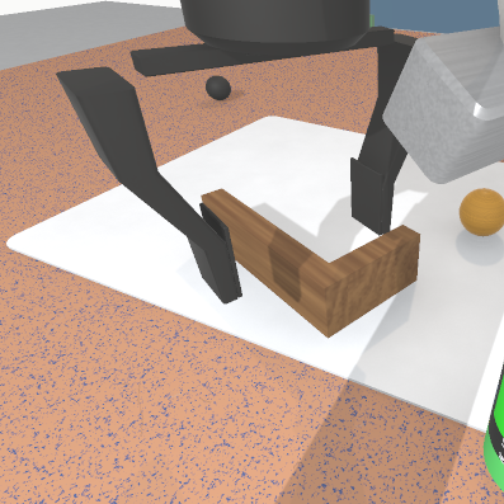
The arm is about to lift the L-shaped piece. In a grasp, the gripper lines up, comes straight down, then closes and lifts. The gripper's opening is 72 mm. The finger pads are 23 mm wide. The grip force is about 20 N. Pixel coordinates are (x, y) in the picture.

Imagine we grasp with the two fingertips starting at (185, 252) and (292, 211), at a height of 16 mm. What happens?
It's held firmly, and lifts cleanly.
